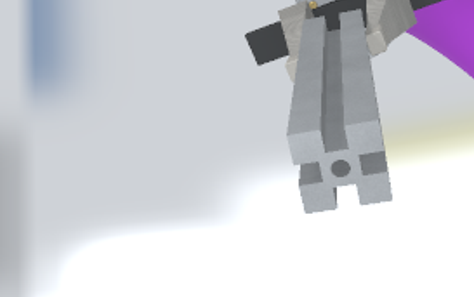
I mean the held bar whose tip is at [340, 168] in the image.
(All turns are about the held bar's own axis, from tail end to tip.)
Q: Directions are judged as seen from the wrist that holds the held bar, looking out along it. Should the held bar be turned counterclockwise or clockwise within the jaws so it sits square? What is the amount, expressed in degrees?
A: Clockwise, 11°
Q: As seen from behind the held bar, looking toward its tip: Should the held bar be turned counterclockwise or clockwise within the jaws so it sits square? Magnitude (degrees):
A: Clockwise, 11°
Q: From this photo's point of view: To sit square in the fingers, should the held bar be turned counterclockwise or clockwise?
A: Counterclockwise
